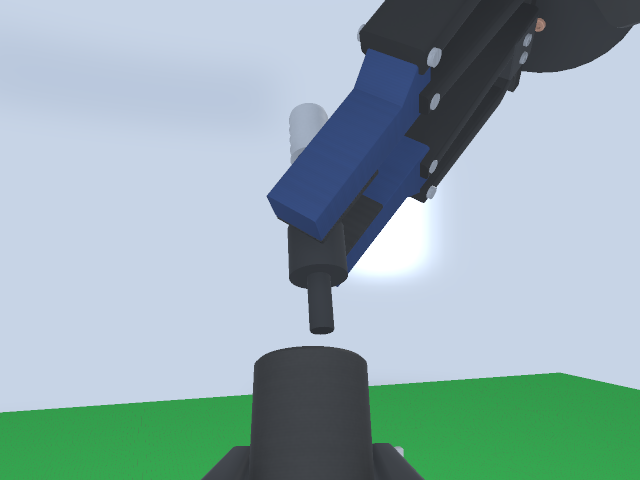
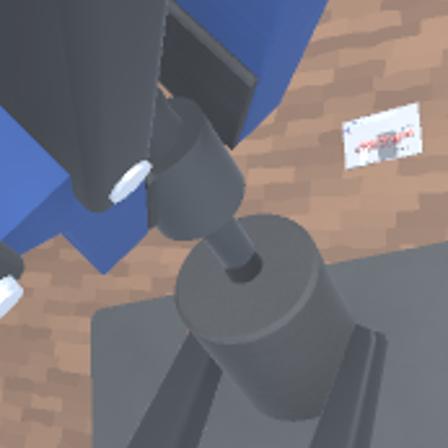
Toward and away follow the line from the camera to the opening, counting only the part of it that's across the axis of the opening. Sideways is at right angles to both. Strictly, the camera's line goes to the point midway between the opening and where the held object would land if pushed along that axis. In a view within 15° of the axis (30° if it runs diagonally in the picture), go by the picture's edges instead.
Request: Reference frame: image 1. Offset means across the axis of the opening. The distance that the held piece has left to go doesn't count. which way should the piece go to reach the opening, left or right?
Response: left

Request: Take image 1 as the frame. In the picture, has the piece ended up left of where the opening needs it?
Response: No

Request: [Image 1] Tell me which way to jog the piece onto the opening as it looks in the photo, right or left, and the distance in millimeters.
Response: Left, 3 millimeters

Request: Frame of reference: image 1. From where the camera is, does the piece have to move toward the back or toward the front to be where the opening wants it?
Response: back

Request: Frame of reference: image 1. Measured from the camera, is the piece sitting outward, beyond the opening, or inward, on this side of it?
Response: Inward

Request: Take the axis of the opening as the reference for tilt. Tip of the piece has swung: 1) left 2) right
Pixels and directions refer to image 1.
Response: 2
